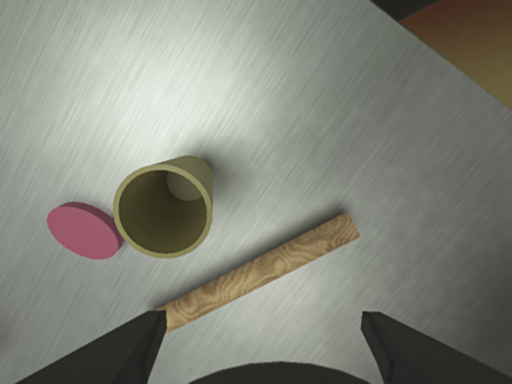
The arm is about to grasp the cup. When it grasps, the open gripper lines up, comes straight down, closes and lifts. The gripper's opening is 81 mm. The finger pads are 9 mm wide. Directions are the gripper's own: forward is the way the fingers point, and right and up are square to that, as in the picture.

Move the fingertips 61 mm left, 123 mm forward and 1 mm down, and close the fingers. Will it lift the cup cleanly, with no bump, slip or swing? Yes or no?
Yes

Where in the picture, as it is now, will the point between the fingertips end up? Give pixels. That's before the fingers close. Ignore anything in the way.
(177, 220)

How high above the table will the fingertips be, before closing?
58 mm
